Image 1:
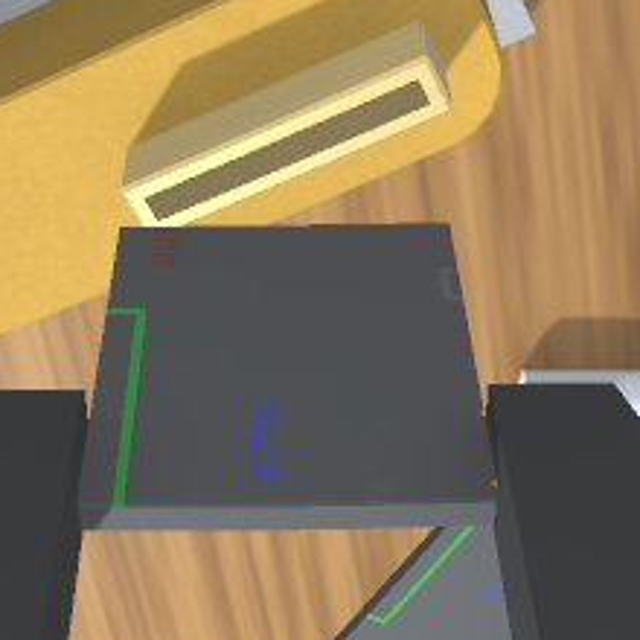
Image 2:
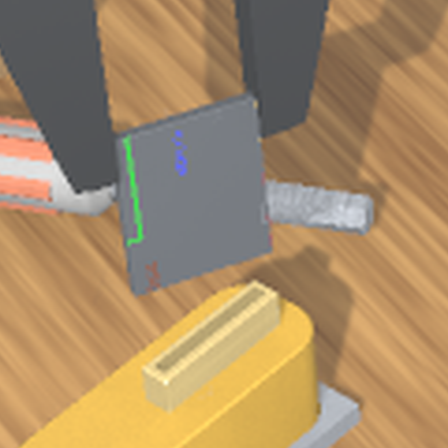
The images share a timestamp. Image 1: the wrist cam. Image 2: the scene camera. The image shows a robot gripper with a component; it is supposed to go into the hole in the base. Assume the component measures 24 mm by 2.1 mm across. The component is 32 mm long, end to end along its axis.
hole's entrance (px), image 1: (285, 152)
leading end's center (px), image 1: (284, 236)
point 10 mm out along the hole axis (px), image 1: (286, 215)
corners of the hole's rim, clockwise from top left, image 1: (143, 198), (418, 78), (431, 104), (157, 222)
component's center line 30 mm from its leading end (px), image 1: (287, 496)
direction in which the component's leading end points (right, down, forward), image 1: [0.00, -0.39, 0.92]
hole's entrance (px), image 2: (210, 329)
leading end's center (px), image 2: (202, 271)
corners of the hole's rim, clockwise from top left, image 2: (153, 366), (254, 286), (266, 292), (164, 372)
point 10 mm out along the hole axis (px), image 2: (204, 283)
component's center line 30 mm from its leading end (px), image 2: (183, 126)
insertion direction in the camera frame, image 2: [0.00, 0.68, 0.73]
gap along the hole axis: 12.8 mm
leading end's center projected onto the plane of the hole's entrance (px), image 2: (209, 329)
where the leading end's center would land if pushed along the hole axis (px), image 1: (283, 152)

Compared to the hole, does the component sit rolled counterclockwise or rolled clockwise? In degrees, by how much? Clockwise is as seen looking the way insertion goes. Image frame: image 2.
clockwise, 25 deg

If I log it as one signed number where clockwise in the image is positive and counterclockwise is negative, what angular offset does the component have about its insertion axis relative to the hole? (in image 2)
25°

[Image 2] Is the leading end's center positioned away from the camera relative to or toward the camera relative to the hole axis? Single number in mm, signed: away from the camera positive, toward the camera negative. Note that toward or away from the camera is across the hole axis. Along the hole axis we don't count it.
-0.1

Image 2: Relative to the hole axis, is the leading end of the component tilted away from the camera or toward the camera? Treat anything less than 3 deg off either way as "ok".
ok

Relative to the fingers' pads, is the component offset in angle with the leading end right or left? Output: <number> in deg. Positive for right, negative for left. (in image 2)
0

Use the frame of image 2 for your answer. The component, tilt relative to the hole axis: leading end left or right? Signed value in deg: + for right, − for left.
0
